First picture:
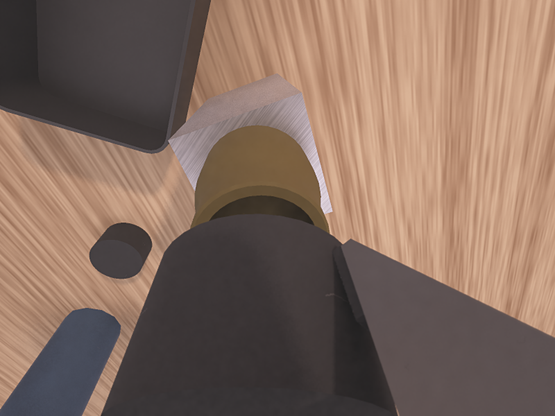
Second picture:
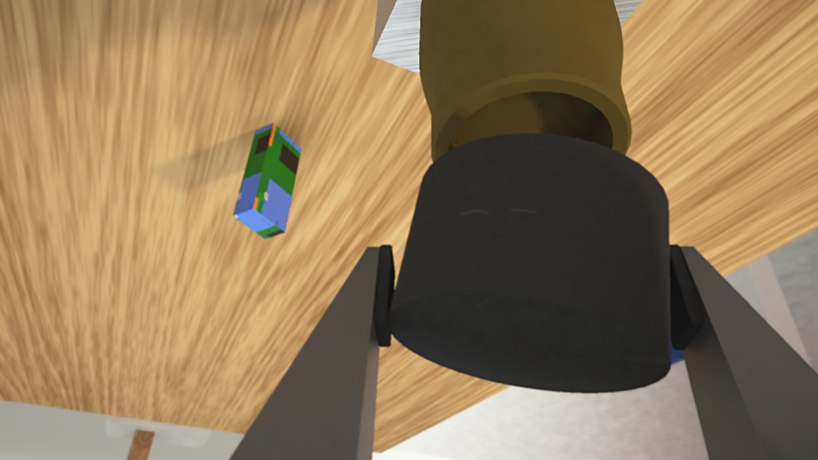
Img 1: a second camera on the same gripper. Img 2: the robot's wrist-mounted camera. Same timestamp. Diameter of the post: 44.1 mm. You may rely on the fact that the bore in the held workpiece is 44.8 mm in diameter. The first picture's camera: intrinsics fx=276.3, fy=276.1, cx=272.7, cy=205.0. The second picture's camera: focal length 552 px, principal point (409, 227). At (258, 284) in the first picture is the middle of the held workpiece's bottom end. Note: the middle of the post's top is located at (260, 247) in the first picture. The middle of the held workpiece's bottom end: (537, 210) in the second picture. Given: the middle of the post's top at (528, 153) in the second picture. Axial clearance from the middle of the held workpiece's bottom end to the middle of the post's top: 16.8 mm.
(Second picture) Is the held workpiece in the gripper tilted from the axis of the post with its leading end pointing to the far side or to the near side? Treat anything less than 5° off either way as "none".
none
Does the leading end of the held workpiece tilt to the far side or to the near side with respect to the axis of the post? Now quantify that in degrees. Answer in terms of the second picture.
3° to the near side
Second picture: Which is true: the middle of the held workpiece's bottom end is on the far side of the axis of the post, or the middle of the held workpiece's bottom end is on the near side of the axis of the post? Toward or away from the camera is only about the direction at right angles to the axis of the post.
near side
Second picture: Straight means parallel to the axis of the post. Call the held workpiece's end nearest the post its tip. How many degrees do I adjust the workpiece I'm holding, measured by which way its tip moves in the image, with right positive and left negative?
-11°
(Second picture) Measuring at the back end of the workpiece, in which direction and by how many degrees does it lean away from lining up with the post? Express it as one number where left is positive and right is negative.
+11°
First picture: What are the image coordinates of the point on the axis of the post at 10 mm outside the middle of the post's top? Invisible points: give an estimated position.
(261, 269)
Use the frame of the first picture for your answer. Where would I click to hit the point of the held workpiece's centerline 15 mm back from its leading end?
(256, 344)
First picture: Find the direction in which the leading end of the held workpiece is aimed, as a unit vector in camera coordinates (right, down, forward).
[0.00, -0.64, 0.77]
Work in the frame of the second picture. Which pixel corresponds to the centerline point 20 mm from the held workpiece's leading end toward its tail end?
(526, 299)
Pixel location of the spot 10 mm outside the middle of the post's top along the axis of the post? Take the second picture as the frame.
(533, 188)
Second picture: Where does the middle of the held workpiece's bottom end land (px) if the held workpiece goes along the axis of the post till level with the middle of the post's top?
(529, 149)
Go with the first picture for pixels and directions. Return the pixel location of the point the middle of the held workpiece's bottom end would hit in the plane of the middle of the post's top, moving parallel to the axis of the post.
(257, 244)
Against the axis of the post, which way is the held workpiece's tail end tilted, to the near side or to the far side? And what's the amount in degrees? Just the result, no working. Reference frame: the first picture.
11° to the far side
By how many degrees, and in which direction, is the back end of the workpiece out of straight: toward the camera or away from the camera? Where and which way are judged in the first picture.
11°, away from the camera
